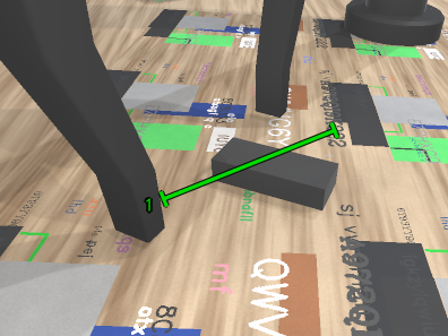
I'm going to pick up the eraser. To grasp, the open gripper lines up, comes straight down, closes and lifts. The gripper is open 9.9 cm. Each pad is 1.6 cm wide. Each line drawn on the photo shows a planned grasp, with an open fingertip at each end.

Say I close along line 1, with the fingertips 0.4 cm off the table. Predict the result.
It's held firmly, and lifts cleanly.
